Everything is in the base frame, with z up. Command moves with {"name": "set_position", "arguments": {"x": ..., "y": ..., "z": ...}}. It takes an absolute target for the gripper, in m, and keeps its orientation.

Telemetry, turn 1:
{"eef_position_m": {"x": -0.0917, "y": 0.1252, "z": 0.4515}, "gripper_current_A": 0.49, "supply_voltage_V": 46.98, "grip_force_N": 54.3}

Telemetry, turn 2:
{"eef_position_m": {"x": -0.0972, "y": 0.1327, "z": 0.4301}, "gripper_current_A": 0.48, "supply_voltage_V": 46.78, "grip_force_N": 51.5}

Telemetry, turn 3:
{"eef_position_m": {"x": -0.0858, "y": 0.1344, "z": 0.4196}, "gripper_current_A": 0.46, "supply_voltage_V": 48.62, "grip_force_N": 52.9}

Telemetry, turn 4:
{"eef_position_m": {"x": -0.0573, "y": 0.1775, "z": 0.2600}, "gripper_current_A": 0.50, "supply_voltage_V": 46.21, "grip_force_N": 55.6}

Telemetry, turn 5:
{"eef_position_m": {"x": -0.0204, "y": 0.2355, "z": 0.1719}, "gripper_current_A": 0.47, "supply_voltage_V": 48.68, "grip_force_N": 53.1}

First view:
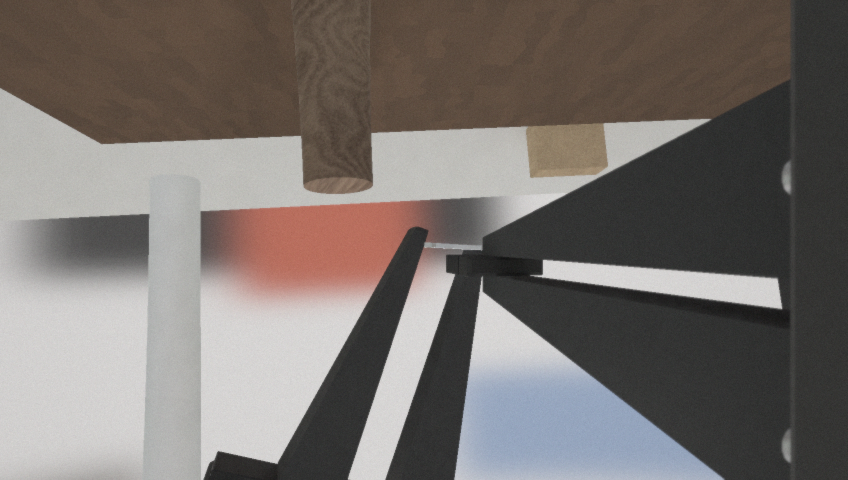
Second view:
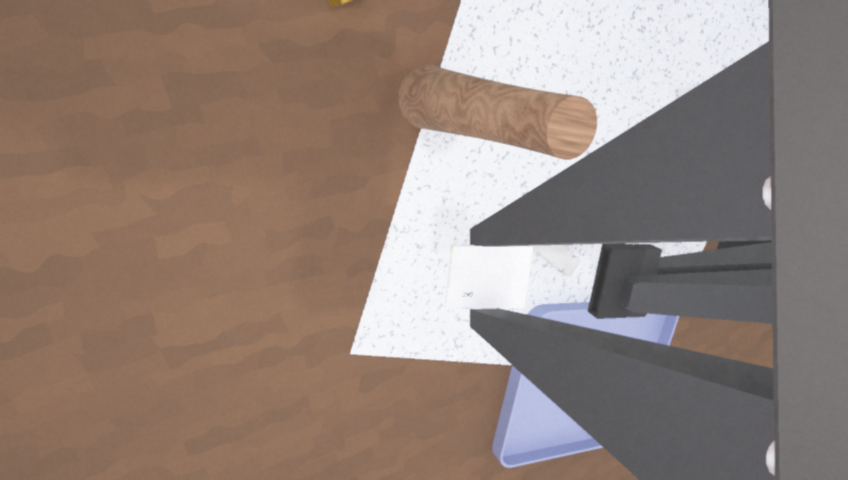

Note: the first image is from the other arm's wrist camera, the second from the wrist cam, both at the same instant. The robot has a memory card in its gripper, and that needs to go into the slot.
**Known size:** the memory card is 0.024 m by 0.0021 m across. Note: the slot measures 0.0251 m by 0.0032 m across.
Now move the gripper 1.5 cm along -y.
{"name": "set_position", "arguments": {"x": -0.0204, "y": 0.2205, "z": 0.1719}}
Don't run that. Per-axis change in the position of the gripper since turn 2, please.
{"x": 0.0768, "y": 0.1028, "z": -0.2582}
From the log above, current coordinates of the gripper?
{"x": -0.0204, "y": 0.2355, "z": 0.1719}
